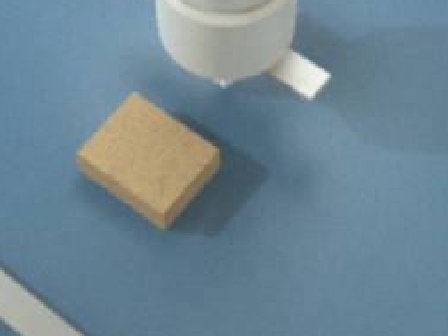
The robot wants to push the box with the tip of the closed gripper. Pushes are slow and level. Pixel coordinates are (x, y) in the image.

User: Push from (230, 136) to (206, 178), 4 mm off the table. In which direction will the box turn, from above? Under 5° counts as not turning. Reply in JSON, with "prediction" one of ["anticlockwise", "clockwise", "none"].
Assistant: {"prediction": "clockwise"}
